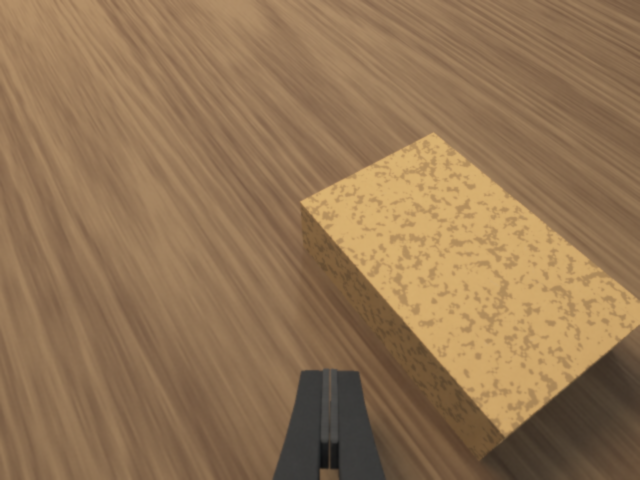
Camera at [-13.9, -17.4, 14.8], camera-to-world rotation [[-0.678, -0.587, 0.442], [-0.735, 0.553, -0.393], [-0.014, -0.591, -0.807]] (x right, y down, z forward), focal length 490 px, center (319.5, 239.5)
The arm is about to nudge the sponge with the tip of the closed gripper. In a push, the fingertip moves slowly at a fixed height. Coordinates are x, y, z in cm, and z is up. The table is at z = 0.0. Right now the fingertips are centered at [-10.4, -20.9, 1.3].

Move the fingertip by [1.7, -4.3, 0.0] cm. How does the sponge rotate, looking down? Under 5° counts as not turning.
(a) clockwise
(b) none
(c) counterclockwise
a

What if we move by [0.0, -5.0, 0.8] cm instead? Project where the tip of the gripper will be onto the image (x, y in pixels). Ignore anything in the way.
[446, 263]

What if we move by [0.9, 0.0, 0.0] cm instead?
[309, 358]
